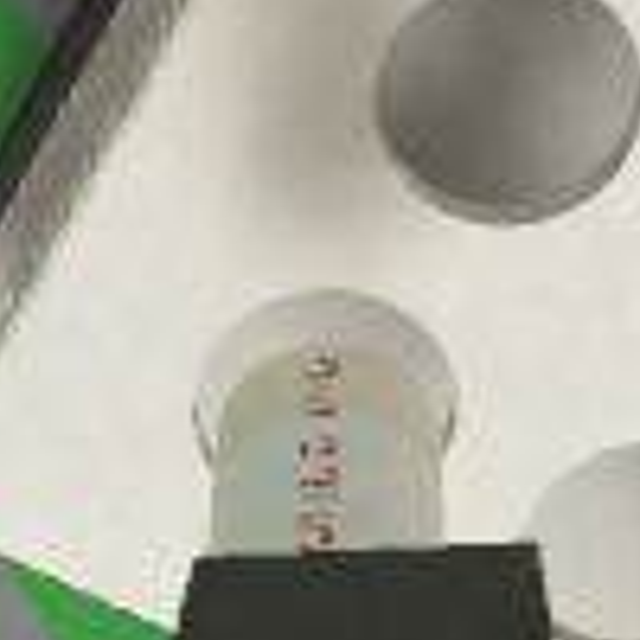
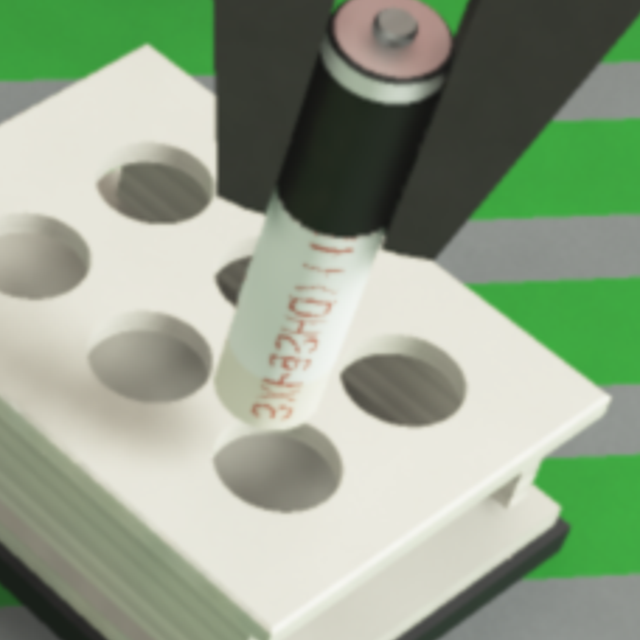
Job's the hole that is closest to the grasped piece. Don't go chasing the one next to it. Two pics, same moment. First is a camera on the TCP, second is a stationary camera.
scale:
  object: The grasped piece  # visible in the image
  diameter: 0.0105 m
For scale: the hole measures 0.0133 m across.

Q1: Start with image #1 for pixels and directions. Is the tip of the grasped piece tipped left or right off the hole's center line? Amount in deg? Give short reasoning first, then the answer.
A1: Tip at [329, 437]
10 mm back along its center line: [325, 548]
If it were straight, that would be at [339, 536]
The difference has a component of 15.3 px left
At about 22.63 px/mm, that's 15.3 / 22.63 = 0.7 mm
Its rear end leans asin(0.7 / 10) = 4° that way, so its tip points right
=> 4° right
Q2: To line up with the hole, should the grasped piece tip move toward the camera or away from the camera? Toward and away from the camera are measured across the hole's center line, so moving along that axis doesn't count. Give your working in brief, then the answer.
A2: Image #1: tip at [329, 437], hole at [325, 409]
Image #2: tip at [265, 389], hole at [278, 462]
Let g be the gap along the axis, d the offset away from image #1's camera, and s the offset to the right in image #1
s ≈ 0.0 mm
In image #1 it looks 1.3 mm out along the axis: 0.44 g + 0.9 d = 1.3
In image #2 it looks 6.5 mm out along the axis: 0.7 g + 0.02 d + 0.72 s = 6.5
Solving: g = 9.4 mm, d = -3.1 mm
=> away
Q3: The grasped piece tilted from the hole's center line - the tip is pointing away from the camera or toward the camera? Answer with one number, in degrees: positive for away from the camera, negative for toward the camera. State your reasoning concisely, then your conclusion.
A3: Tip at [329, 437]
10 mm back along its center line: [325, 548]
If it were straight, that would be at [339, 536]
The difference has a component of 10.4 px away from the camera
At about 19.76 px/mm, that's 10.4 / 19.76 = 0.5 mm
Its rear end leans asin(0.5 / 10) = 3° that way, so its tip points toward the camera
=> -3
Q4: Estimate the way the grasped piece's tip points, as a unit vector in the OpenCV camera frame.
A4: [0.00, -0.32, 0.95]
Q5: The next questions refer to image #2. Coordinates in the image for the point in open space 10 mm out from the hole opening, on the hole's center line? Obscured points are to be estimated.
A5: [298, 392]
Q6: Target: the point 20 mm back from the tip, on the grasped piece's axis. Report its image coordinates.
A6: [317, 244]
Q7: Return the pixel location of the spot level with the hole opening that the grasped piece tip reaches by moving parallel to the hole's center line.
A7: [247, 455]
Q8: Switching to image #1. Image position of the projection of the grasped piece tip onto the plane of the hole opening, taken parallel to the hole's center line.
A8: [320, 353]
